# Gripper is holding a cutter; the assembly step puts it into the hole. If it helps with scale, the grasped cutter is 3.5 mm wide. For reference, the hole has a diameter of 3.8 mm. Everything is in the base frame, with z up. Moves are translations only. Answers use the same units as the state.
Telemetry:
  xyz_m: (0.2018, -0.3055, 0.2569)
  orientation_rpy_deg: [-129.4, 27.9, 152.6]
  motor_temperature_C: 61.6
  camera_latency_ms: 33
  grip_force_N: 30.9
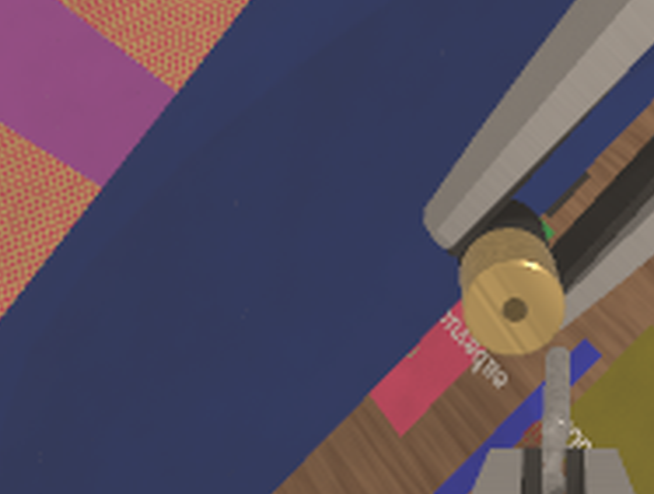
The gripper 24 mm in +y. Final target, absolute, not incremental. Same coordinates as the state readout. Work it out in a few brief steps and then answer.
Now at (0.2018, -0.3055, 0.2569)
Move by (0.0000, 0.0240, 0.0000)
x: 0.2018 + 0.0000 = 0.2018
y: -0.3055 + 0.0240 = -0.2815
z: 0.2569 + 0.0000 = 0.2569
=> (0.2018, -0.2815, 0.2569)

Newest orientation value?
[-129.4, 27.9, 152.6]
